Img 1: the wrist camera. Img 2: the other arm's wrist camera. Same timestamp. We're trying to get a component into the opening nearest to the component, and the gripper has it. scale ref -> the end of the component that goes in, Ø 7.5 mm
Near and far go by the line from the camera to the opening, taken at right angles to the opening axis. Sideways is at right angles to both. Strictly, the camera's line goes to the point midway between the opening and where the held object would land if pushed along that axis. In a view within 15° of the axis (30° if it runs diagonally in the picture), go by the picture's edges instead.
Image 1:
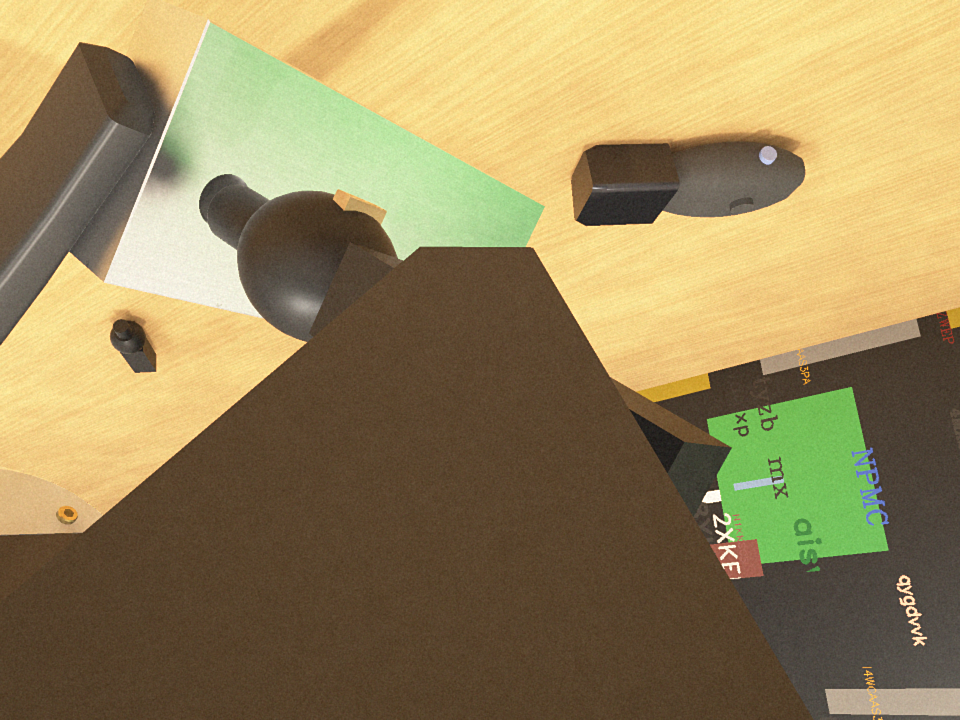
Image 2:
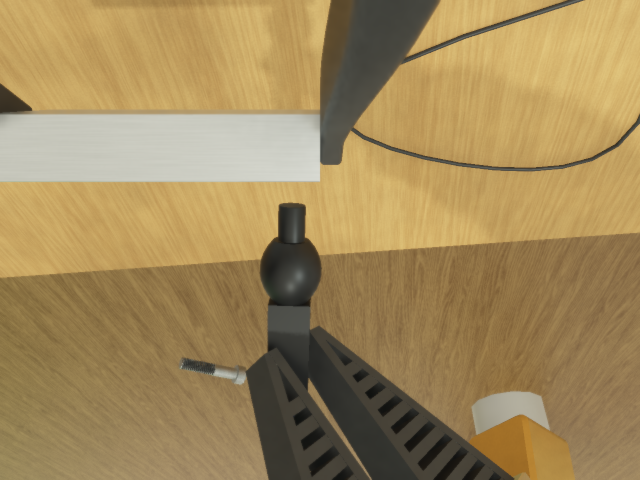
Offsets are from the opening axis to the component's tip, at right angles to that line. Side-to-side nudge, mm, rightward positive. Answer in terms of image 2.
-4 mm
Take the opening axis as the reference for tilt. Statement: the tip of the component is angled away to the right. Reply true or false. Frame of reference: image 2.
true
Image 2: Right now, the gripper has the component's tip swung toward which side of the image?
Right
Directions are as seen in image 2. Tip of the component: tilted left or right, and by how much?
Right by 1.9°
